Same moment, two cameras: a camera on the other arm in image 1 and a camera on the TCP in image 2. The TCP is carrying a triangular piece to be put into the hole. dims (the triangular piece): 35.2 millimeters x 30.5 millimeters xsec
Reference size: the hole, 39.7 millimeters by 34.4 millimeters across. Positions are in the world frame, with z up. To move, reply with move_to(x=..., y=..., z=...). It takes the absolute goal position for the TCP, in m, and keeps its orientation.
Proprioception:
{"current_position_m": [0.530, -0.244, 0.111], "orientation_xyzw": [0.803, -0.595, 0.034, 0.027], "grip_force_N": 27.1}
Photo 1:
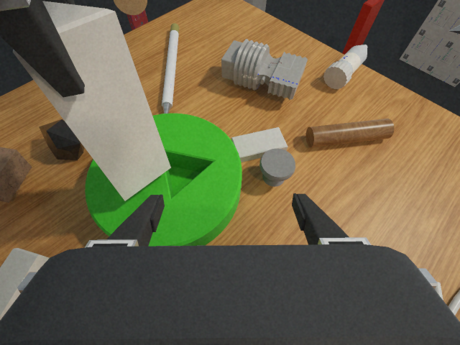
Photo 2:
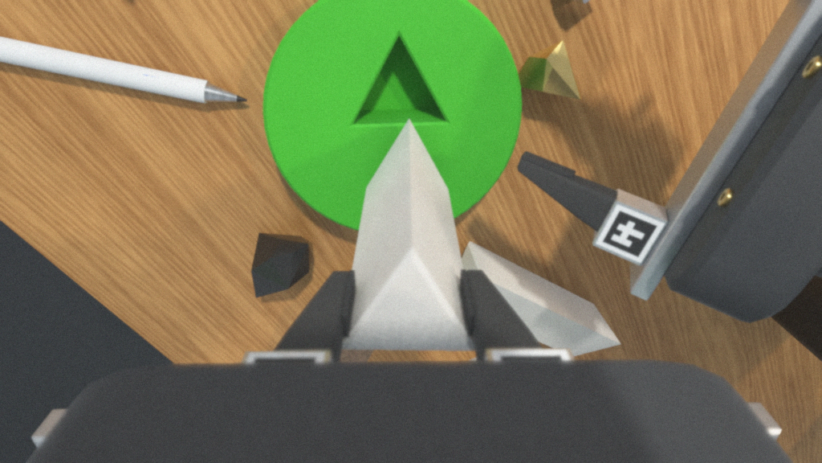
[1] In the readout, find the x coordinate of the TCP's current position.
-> 0.530 m
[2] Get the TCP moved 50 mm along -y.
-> move_to(x=0.530, y=-0.294, z=0.111)
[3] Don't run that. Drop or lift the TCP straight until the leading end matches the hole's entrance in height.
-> move_to(x=0.530, y=-0.244, z=0.103)
